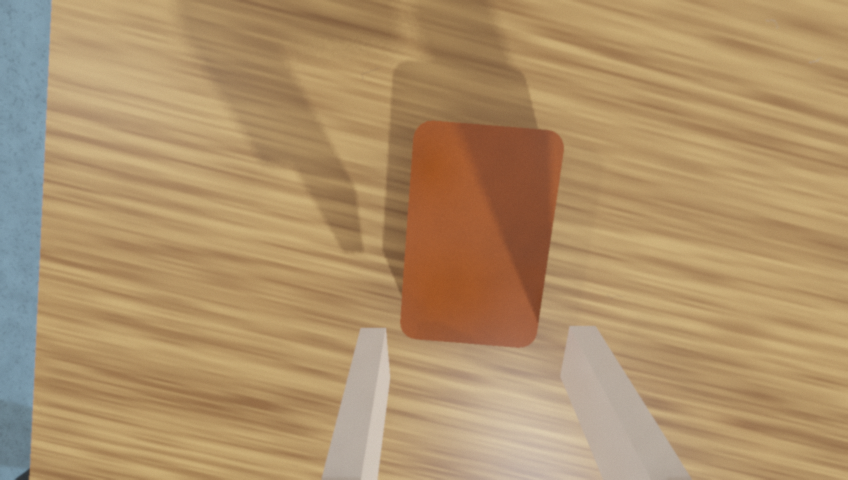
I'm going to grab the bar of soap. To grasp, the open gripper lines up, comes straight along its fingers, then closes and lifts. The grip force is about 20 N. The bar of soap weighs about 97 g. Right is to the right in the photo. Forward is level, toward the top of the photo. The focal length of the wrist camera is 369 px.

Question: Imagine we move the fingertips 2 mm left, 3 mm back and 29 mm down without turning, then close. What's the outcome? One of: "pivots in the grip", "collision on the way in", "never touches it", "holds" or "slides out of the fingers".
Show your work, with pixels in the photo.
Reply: Open fingertips: (392, 327) and (536, 326)
Their height above the table: 12 mm
Way in: clear.
The fingers overlap it by 14 mm from their tips.
Width at the pads: 56 mm
Once gripped, the pads press on it head-on.
Weight: about 97 g
Center of mass: (474, 234)
The pads can hold that.
Answer: holds

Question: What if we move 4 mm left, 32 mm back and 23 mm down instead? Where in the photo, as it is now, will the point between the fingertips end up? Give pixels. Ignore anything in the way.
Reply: (458, 392)

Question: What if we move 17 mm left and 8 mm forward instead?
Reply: (429, 330)

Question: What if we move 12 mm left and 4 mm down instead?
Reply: (442, 345)

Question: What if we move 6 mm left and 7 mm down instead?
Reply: (457, 342)

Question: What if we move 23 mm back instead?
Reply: (474, 407)
